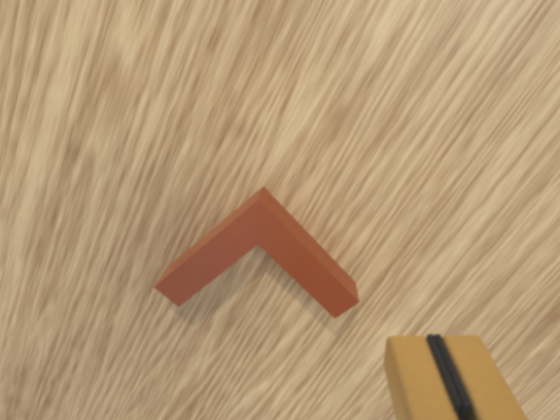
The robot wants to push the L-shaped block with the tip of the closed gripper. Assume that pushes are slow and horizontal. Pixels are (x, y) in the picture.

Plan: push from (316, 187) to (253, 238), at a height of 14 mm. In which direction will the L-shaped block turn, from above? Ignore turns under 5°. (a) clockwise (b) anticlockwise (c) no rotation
b
